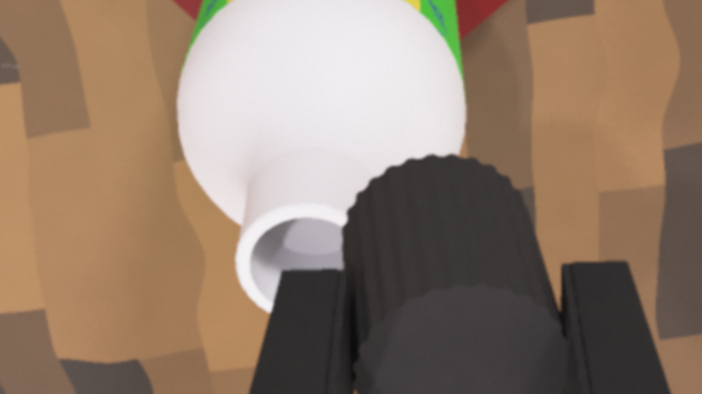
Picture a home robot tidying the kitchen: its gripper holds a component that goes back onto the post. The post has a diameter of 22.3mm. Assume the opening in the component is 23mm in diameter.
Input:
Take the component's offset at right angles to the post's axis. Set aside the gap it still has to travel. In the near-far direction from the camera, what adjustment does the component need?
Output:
Move it farther from the camera.
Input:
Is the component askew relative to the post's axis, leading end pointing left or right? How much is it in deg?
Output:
Left, 4 deg
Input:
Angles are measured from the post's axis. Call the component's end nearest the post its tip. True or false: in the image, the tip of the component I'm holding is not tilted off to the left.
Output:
False
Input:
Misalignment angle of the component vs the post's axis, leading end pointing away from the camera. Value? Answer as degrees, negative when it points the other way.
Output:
0
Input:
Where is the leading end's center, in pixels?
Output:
[436, 236]
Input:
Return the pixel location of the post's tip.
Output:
[308, 267]
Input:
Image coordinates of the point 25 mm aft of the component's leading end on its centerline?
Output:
[458, 347]
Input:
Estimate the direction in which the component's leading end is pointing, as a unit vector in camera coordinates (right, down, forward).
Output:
[-0.10, -0.58, 0.81]
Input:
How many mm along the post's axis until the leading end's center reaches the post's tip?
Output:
12.4 mm
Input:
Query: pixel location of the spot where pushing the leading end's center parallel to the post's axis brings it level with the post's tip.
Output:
[434, 189]
